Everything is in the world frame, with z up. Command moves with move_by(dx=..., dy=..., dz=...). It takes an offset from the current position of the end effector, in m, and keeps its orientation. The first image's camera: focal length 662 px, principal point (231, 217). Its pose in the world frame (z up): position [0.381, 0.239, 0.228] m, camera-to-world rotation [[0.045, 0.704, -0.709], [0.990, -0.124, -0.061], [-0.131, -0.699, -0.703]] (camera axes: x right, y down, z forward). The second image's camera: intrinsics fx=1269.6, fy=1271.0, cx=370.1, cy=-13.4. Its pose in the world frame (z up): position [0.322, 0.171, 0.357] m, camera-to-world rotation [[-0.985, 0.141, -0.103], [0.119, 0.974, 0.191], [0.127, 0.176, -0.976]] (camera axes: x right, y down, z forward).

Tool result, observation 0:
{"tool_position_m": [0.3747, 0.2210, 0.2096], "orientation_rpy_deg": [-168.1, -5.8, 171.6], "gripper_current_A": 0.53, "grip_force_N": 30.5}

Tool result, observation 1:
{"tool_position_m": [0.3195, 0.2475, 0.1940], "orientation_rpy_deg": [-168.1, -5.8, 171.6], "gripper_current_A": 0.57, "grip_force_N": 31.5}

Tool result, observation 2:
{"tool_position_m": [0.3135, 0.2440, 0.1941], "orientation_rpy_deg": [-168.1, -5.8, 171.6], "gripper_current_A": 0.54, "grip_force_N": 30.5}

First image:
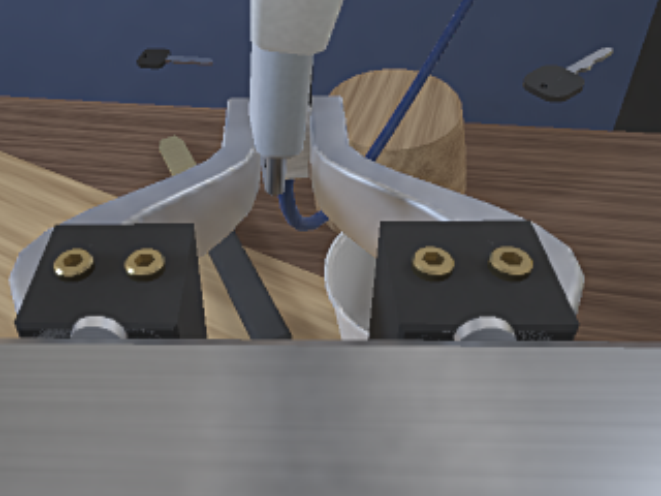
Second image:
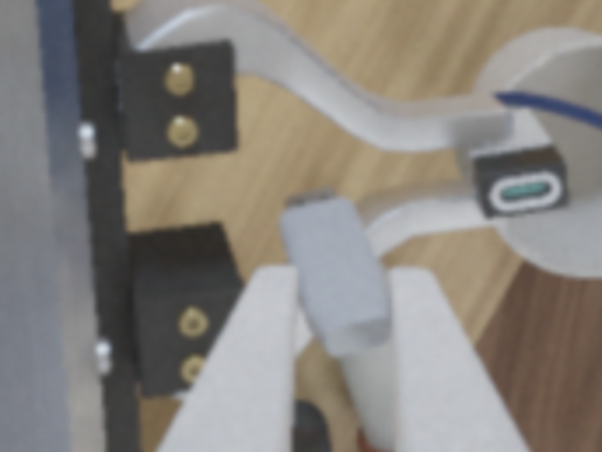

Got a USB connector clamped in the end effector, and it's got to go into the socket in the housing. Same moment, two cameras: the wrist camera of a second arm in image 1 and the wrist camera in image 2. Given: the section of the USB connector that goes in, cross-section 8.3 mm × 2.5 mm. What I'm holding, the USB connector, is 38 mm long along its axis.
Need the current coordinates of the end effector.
[0.3135, 0.2440, 0.1941]
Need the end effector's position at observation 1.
[0.3195, 0.2475, 0.1940]
